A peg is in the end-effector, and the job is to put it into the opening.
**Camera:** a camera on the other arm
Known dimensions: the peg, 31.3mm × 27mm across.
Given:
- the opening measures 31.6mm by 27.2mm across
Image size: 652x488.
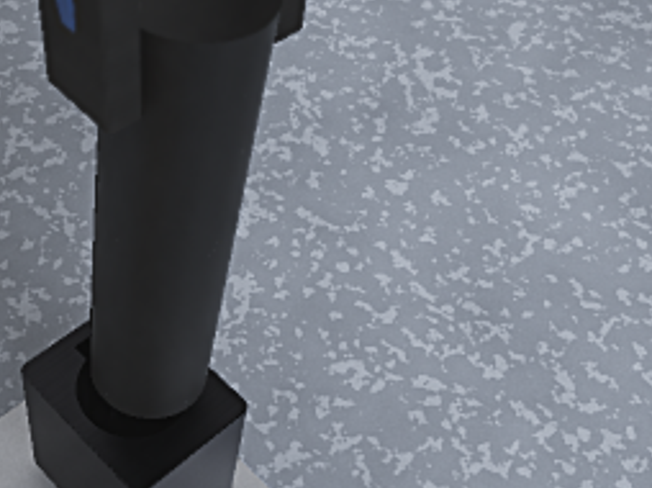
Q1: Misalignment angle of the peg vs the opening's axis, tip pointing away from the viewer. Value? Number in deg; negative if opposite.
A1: -2

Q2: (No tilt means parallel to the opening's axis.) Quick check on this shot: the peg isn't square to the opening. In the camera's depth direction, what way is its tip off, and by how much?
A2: Toward the camera, 2°

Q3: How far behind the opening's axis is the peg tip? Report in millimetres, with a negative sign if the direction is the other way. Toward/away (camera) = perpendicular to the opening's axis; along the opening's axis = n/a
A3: 0.5

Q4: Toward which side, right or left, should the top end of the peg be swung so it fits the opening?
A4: left

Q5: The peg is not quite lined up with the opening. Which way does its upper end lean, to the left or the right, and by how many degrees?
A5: To the right, 3°
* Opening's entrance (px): (133, 386)
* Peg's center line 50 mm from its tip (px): (166, 221)
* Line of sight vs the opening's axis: 31°
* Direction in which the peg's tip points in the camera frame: [-0.07, 0.64, 0.76]
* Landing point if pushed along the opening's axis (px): (148, 385)
